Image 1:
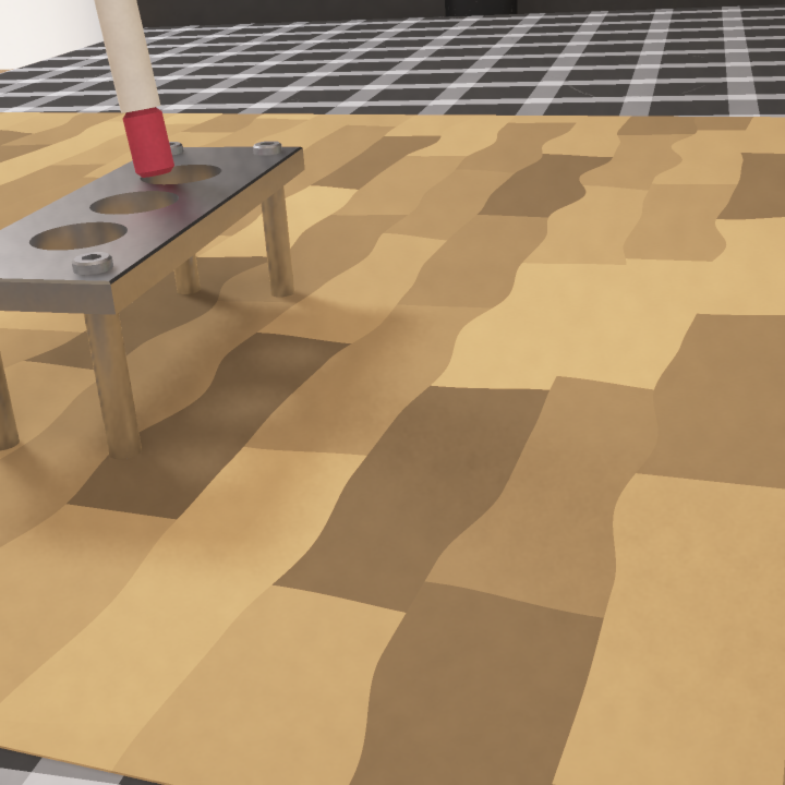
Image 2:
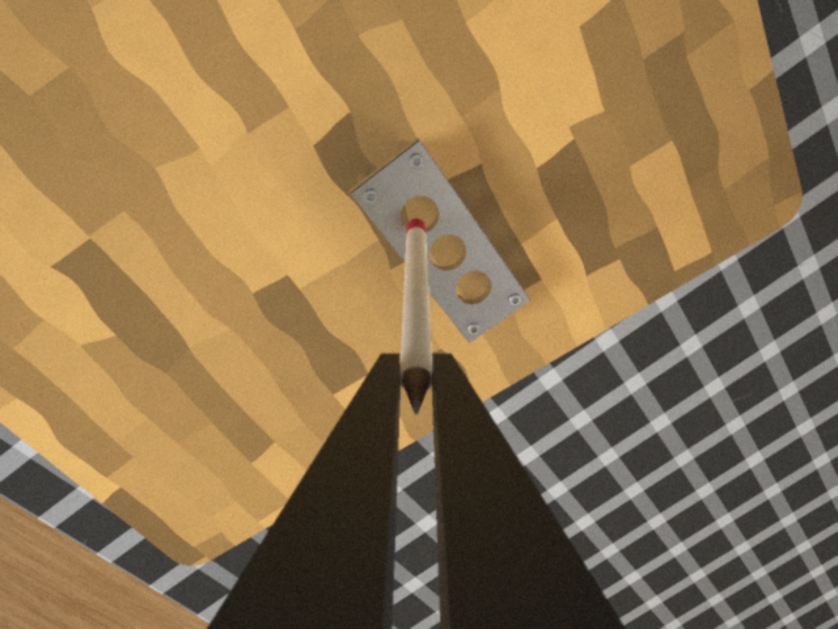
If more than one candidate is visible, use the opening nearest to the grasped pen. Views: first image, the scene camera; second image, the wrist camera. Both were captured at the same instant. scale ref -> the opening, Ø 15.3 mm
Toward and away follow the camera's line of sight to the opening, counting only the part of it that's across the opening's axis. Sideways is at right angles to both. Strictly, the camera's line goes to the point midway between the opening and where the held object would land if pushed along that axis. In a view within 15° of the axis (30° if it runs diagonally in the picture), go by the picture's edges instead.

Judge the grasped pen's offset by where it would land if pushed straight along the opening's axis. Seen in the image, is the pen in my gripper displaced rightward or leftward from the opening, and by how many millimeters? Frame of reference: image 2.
Leftward, 3 mm
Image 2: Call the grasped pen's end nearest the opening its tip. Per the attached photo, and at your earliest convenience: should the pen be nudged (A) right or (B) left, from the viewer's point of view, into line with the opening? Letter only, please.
A
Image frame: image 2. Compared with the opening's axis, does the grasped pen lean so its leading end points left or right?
right
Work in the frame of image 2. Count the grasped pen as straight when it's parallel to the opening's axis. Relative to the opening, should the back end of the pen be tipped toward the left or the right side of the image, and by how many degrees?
Toward the right side, 9 degrees
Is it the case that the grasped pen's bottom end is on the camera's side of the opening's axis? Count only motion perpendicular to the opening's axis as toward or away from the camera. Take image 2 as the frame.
no
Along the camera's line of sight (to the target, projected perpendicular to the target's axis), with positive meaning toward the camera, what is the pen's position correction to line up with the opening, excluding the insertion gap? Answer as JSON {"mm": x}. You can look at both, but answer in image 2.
{"mm": 3}
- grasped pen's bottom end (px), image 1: (156, 174)
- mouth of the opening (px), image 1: (181, 174)
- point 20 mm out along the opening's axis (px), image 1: (166, 65)
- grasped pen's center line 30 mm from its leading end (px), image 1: (117, 8)
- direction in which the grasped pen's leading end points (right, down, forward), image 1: [0.18, 0.94, 0.29]
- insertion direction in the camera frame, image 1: [0.06, 0.91, 0.41]
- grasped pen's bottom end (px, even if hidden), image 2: (416, 226)
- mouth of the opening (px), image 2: (419, 215)
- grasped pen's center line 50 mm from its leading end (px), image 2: (416, 276)
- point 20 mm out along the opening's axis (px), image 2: (429, 230)
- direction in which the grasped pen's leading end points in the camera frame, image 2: [0.00, -0.44, 0.90]
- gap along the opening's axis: 1 mm
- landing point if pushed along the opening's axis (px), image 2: (416, 226)
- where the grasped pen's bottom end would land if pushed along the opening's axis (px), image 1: (156, 177)
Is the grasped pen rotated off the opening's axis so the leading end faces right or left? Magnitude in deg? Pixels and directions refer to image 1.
right, 5 degrees
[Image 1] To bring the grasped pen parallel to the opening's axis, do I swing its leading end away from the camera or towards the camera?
away
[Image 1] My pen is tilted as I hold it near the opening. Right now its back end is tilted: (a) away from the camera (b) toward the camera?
a
